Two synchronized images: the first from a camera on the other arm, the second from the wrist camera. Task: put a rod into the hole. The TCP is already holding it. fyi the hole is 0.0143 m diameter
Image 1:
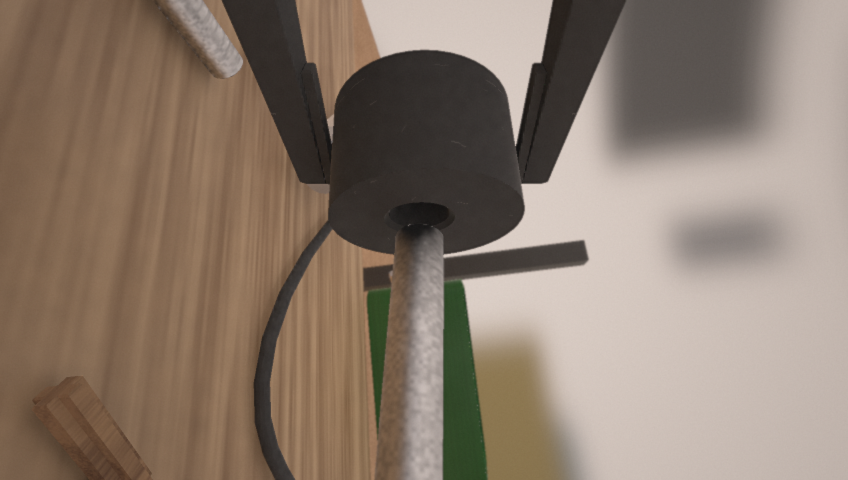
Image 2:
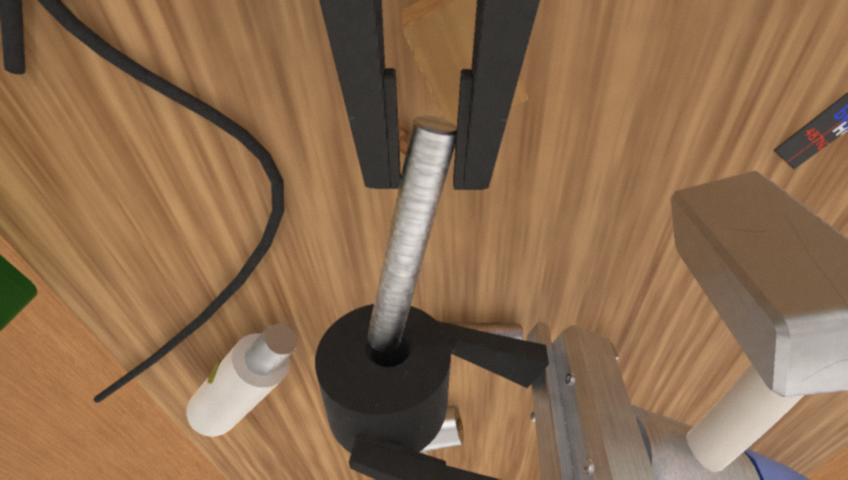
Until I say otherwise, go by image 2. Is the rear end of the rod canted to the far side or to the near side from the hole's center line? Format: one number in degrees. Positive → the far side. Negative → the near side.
+1
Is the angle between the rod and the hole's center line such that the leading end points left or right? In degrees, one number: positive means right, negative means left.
-12
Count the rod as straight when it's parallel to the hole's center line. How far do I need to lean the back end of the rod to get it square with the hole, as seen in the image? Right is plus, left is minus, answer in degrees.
-12°
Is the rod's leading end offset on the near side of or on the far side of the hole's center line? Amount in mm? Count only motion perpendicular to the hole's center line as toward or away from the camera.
0.6 mm to the far side
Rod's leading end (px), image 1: [419, 236]
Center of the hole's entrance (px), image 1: [419, 219]
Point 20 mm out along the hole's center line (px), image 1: [422, 302]
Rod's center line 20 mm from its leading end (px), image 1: [416, 314]
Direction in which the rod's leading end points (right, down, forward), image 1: [0.03, -0.82, 0.57]
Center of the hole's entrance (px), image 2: [389, 347]
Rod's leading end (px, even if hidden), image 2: [383, 340]
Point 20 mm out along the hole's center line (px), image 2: [386, 306]
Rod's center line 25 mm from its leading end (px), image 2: [397, 285]
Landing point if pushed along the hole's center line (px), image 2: [384, 346]
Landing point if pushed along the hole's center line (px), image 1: [419, 222]
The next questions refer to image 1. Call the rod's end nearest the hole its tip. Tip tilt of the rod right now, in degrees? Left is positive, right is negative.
-4°
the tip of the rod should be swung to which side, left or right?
left
